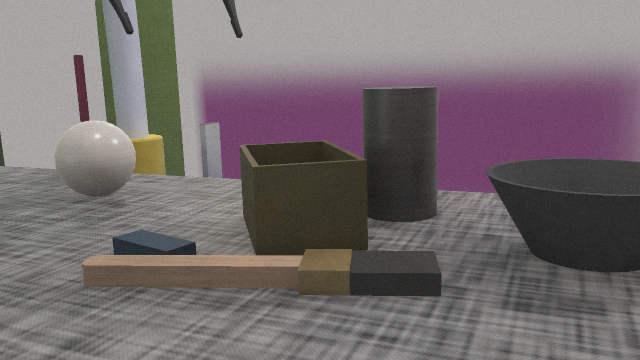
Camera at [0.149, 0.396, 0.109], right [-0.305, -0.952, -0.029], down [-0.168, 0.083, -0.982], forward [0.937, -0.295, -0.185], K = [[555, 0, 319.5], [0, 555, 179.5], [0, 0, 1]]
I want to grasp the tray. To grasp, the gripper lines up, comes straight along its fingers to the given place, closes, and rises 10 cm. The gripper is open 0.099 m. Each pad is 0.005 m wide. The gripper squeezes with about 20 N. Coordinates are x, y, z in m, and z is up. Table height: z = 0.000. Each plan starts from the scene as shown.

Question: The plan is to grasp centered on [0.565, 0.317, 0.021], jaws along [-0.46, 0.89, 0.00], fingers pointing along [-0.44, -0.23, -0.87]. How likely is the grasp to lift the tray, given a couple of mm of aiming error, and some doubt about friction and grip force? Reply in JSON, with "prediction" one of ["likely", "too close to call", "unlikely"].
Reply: {"prediction": "unlikely"}

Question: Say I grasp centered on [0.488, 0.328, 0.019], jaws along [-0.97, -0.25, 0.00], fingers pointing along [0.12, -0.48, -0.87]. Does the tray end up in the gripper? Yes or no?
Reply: No
